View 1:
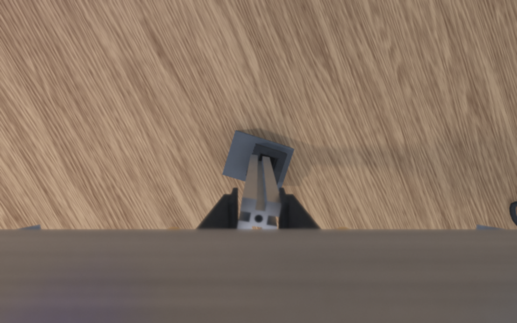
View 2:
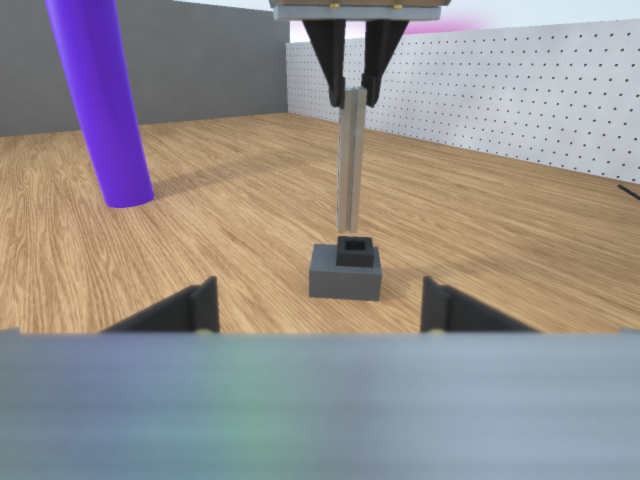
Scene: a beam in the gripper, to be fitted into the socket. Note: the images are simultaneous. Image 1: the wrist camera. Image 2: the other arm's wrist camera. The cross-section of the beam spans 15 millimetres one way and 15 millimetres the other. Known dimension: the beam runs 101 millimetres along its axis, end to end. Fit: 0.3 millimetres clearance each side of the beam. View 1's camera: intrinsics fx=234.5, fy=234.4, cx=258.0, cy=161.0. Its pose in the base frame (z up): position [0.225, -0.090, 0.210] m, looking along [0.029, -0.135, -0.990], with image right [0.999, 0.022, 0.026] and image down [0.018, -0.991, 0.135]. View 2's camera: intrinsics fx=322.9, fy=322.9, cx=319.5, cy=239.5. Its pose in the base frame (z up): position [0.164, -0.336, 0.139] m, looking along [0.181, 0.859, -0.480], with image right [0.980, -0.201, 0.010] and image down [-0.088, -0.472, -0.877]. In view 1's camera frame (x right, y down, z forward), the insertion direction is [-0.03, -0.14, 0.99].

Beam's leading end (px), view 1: (258, 164)
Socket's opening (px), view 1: (266, 164)
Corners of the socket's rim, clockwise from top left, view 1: (260, 153), (277, 159), (272, 176), (255, 170)
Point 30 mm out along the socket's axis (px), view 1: (269, 171)
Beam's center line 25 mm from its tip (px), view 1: (258, 172)
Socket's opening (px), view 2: (355, 244)
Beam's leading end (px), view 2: (346, 228)
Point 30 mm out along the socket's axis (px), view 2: (357, 210)
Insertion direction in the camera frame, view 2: [-0.01, 0.88, 0.48]
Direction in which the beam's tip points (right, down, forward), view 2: [0.00, 0.85, 0.53]
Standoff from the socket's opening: 14.3 mm
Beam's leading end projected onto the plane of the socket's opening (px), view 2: (345, 244)
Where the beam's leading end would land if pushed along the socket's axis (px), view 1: (258, 162)
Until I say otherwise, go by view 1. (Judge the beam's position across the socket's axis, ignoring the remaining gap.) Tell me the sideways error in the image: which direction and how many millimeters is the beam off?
Left, 7.3 mm
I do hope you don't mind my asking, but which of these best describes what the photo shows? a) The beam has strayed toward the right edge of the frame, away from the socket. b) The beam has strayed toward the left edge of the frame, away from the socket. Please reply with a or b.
b
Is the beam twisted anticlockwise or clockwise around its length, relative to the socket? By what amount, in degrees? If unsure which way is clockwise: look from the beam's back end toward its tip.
8 deg anticlockwise
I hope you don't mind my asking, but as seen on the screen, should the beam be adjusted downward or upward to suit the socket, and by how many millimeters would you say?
Downward, 2.3 mm
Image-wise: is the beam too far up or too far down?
Too far up
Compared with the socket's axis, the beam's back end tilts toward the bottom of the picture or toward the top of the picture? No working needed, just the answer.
Down
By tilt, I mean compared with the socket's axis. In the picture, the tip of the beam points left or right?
right
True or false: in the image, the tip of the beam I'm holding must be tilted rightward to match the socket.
False
